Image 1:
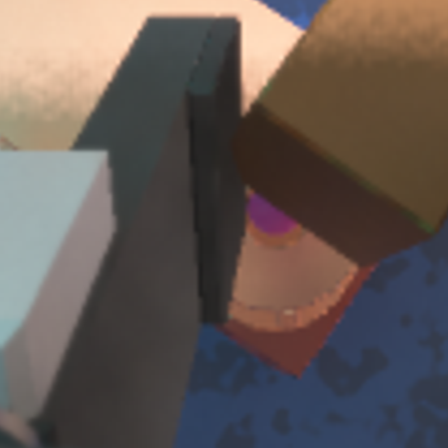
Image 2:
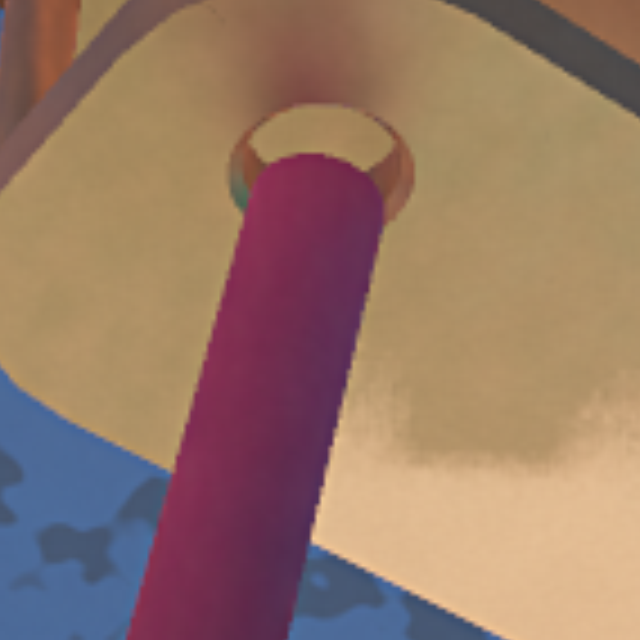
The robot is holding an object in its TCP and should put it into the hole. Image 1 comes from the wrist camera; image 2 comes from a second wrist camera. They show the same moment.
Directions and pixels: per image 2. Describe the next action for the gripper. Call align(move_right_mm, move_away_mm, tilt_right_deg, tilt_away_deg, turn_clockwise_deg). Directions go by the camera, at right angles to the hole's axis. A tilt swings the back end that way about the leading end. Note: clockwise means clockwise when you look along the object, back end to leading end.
align(0.1, -0.4, 8, 3, 0)
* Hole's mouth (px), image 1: (274, 214)
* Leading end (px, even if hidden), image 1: (274, 209)
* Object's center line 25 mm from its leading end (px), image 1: (303, 181)
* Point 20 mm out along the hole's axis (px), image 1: (273, 185)
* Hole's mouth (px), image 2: (320, 176)
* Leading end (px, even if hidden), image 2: (318, 202)
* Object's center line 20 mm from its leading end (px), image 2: (255, 451)
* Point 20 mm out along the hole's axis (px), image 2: (311, 441)
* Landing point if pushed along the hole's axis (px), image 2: (319, 182)
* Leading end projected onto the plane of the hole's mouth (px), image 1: (274, 211)
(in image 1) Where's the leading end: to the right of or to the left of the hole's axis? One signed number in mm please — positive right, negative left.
0.0
